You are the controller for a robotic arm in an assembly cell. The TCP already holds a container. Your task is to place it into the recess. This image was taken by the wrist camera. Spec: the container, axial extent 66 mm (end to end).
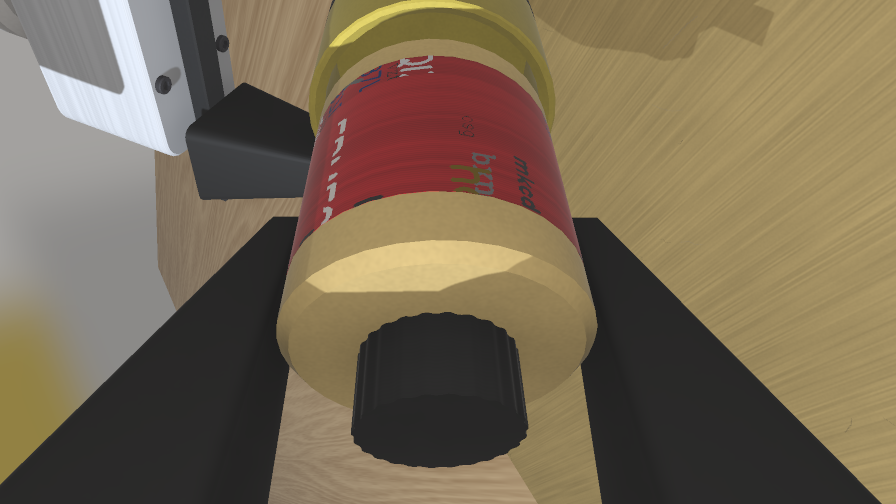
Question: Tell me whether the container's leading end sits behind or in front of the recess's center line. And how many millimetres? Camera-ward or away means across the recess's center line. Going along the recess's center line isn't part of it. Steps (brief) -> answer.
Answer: Leading end at (433, 140), recess at (433, 122)
Gap along the axis ≈ 10.7 mm
Pushed straight in, it lands at (433, 111)
Its miss has a component of 10.3 px toward the viewer
Scale that way ≈ 3.66 px/mm
Offset = 10.3 / 3.66 = 2.8 mm
=> 2.8 mm in front
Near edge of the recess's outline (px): (430, 17)
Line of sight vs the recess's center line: 35°
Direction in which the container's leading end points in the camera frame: [-0.03, -0.75, 0.66]
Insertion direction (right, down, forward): [-0.03, -0.75, 0.66]
